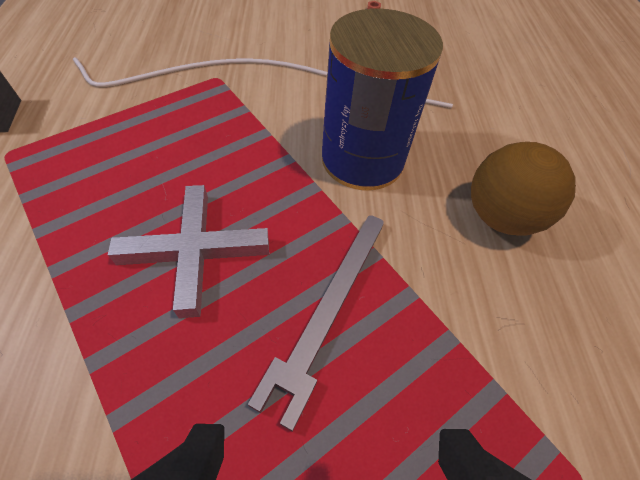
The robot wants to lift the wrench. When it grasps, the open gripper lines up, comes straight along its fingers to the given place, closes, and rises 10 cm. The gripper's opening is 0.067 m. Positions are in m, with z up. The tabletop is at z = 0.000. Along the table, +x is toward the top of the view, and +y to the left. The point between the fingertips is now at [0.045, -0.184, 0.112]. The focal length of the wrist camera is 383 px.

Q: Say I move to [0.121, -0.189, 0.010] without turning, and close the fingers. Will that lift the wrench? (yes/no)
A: no
